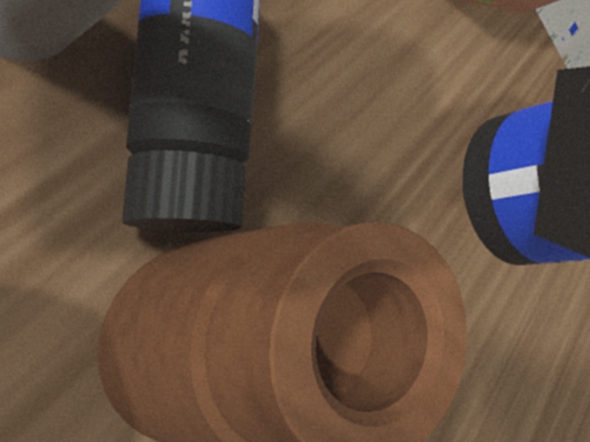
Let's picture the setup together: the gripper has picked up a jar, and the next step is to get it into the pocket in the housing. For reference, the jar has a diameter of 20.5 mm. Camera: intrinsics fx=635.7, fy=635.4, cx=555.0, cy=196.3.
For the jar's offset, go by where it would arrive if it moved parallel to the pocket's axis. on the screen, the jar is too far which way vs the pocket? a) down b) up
b
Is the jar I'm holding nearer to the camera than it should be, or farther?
It's farther than it should be.
